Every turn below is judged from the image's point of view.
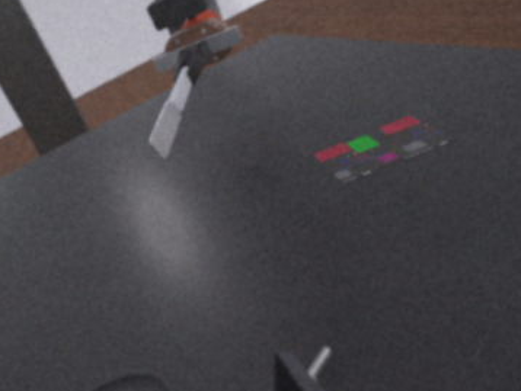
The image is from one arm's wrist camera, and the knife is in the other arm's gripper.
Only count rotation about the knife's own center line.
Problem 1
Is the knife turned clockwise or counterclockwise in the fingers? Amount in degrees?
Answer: 14° counterclockwise
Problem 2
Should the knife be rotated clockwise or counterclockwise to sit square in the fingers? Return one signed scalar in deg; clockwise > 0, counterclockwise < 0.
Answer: 14
